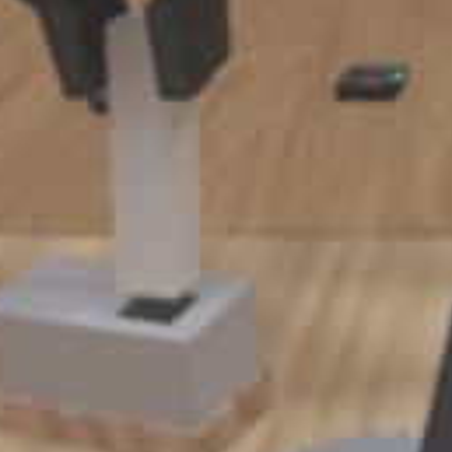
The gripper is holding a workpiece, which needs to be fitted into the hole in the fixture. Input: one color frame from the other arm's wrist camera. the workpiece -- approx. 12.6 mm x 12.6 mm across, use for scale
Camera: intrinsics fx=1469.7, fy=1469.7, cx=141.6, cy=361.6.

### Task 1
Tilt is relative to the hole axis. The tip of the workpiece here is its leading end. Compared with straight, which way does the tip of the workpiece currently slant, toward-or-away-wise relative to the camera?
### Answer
Toward the camera

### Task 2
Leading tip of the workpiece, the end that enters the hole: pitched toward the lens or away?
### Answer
Toward the lens

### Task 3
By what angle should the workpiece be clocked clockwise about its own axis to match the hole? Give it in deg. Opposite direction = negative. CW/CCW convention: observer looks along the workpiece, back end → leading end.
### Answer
6

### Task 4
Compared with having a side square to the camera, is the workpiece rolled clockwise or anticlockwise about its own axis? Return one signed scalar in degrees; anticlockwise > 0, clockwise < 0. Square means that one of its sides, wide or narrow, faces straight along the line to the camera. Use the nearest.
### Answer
-24

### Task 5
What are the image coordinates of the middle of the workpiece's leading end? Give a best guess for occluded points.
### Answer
(158, 286)

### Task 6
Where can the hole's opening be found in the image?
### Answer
(157, 305)

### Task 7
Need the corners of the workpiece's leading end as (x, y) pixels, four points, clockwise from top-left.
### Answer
(119, 292), (144, 275), (197, 281), (174, 299)

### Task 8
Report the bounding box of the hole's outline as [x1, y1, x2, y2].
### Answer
[113, 288, 200, 323]

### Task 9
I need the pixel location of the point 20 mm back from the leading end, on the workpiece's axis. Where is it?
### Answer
(156, 189)

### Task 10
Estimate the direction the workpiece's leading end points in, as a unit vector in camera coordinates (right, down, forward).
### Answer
[0.03, 0.93, 0.37]

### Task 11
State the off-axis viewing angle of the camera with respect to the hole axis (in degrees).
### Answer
65°

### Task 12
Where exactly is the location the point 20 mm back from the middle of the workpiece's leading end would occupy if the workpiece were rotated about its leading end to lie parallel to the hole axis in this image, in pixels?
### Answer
(147, 192)

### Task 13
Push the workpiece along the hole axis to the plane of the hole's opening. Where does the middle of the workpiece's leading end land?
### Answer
(160, 302)

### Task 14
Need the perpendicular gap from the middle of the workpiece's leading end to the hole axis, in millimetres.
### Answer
1.5 mm
